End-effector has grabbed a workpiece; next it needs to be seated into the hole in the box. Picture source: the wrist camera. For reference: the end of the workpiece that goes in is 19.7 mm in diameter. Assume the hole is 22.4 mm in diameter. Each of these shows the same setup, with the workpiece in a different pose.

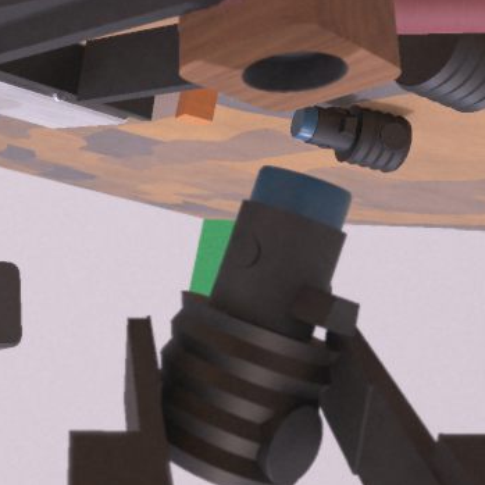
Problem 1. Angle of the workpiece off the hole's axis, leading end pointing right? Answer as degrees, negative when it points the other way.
21
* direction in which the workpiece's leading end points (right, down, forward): [0.33, -0.94, 0.04]
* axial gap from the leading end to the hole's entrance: 25.9 mm

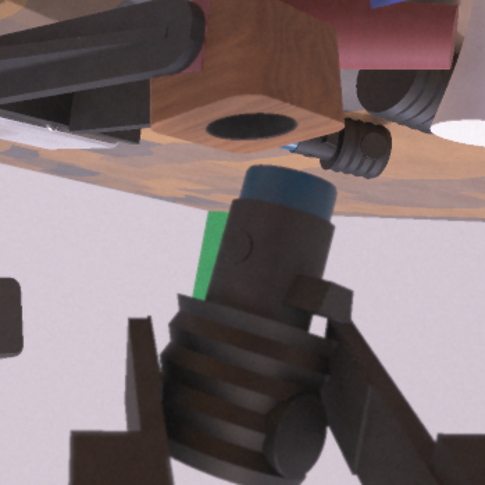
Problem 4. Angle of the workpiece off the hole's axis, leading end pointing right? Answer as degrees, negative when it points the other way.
17
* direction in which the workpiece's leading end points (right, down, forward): [0.29, -0.94, 0.16]
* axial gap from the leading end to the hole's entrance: 19.3 mm

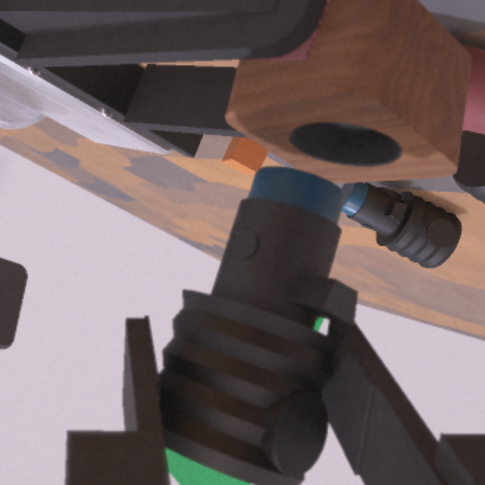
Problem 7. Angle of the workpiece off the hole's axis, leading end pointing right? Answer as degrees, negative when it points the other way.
5
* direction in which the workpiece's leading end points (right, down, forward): [0.34, -0.92, 0.21]
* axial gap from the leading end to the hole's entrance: 8.7 mm

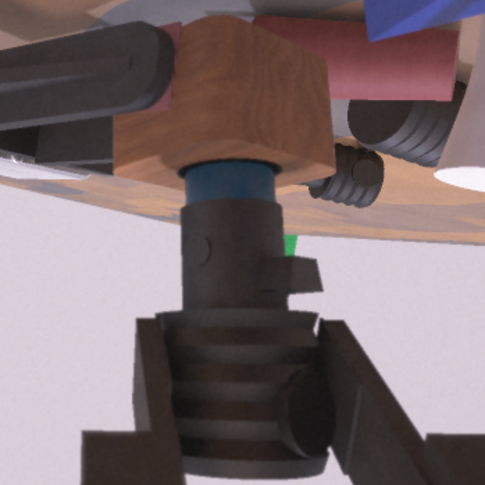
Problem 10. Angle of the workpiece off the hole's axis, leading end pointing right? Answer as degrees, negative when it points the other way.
0
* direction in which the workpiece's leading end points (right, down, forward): [0.01, -0.96, 0.27]
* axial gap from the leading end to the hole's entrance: 0.3 mm

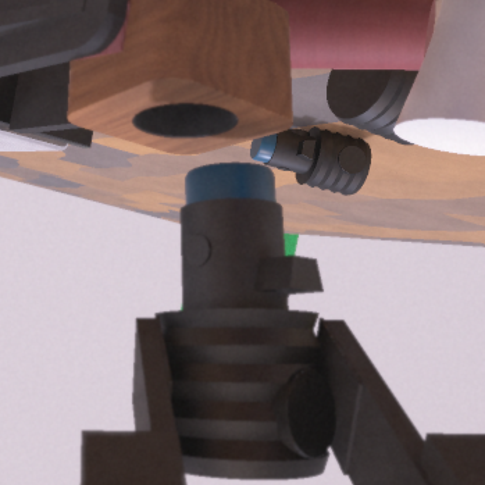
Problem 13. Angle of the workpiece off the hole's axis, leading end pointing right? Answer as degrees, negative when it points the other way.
-2
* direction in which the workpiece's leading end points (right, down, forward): [0.01, -0.96, 0.27]
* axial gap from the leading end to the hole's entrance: 10.1 mm

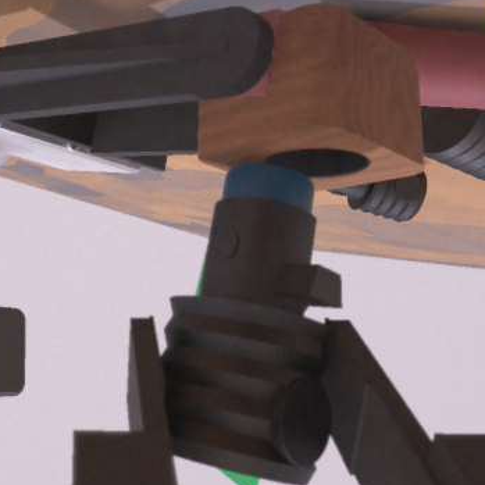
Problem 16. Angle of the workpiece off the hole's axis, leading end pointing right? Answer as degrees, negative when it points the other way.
8
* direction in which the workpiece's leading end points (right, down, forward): [0.22, -0.93, 0.29]
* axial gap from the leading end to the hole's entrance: 3.3 mm

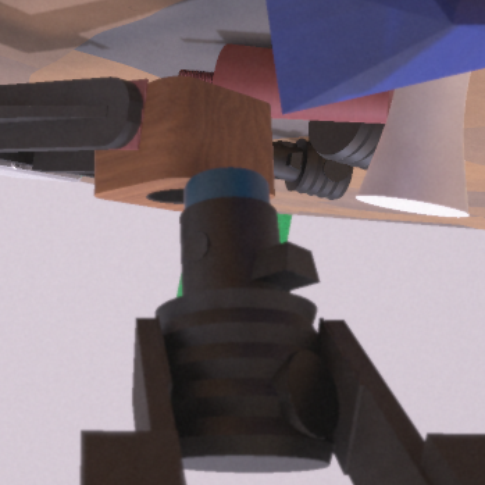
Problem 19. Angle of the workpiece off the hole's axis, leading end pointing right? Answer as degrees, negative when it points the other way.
-1
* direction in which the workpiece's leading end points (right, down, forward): [0.03, -0.88, 0.48]
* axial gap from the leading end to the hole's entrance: 2.6 mm

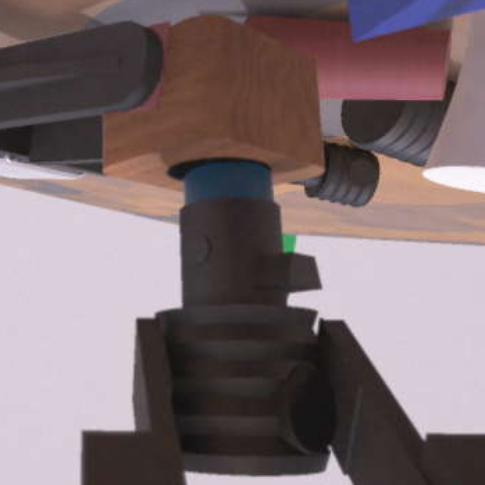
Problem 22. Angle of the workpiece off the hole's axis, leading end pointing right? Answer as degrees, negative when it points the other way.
-1
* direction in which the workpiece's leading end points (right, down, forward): [0.01, -0.95, 0.31]
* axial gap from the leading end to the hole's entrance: 0.5 mm
